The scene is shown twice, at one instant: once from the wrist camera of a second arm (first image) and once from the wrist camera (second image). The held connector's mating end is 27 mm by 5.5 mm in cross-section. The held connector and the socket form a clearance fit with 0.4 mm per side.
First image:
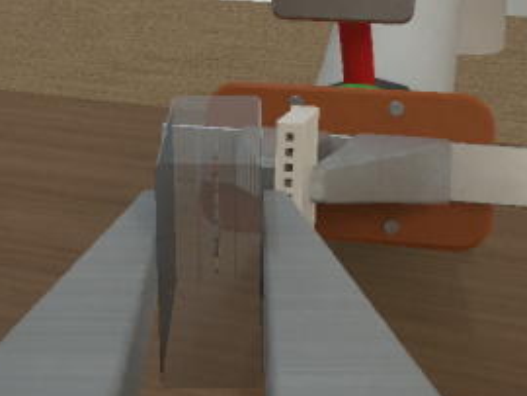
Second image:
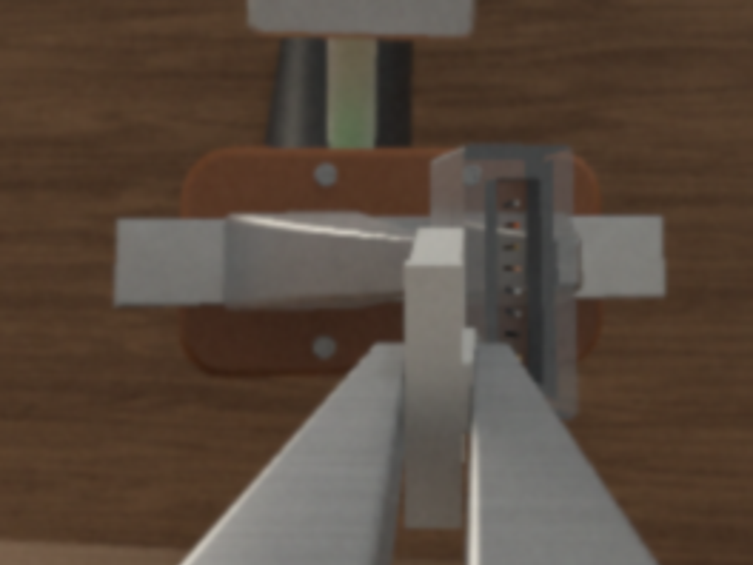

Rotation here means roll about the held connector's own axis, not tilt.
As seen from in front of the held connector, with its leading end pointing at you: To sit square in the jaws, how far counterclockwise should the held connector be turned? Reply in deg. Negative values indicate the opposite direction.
0
